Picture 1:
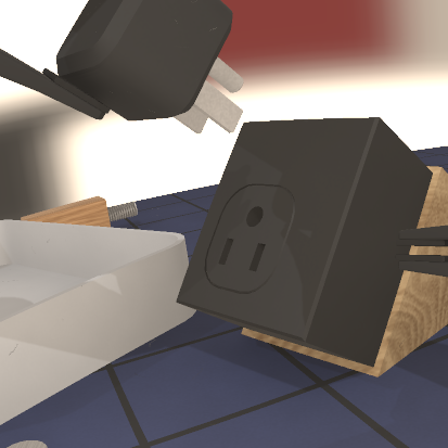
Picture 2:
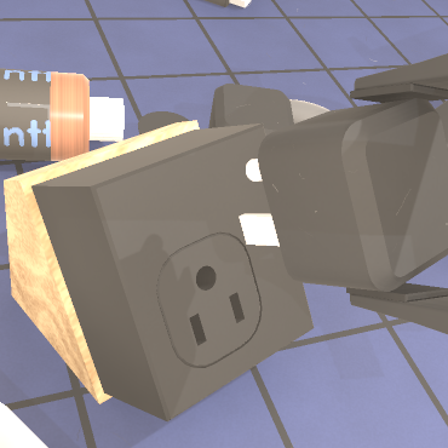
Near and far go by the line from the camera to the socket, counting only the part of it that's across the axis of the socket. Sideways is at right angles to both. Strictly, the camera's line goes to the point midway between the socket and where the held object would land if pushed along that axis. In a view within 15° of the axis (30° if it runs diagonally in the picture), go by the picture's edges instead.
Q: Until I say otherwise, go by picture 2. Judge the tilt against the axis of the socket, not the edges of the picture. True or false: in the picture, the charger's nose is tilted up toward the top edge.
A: False
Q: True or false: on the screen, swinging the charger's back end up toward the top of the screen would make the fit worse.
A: True
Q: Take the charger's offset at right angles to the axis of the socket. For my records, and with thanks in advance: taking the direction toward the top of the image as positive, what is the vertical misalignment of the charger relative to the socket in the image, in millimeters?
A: +24.9 mm
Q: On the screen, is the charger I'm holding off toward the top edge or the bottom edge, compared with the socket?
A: top
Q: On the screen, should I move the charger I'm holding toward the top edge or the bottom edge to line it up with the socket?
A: bottom
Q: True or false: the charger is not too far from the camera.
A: True
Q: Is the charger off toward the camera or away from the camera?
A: toward the camera
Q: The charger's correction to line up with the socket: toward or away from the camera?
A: Away
